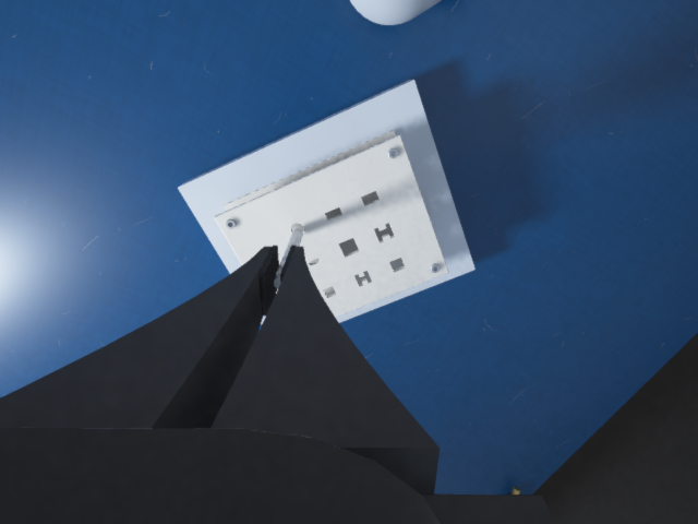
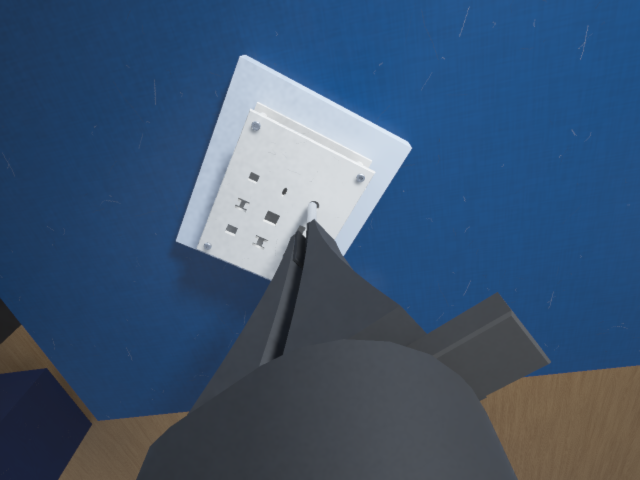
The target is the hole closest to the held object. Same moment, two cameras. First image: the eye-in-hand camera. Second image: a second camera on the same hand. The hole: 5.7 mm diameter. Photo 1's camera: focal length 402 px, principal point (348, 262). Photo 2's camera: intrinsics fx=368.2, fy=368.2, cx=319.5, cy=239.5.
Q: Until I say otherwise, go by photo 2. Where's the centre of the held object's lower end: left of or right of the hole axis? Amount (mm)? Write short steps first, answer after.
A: Leading end at (312, 206), hole at (313, 206)
Gap along the axis ≈ 2.0 mm
Pushed straight in, it lands at (312, 204)
Its miss has a component of 1.7 px left
Scale that way ≈ 1.88 px/mm
Offset = 1.7 / 1.88 = 0.9 mm
=> Left, 0.9 mm
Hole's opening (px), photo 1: (297, 229)
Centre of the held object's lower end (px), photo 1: (297, 233)
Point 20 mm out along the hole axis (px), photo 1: (294, 246)
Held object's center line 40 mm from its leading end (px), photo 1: (283, 272)
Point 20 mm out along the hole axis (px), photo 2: (311, 223)
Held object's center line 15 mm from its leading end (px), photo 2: (311, 217)
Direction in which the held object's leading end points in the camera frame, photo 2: [-0.01, -0.46, 0.89]
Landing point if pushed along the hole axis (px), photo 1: (298, 231)
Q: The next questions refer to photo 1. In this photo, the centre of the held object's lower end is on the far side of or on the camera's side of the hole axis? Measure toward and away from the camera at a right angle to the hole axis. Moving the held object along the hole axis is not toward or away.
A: Far side
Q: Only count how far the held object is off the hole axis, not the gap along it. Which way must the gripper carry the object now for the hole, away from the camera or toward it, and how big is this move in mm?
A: Toward the camera, 1.1 mm.
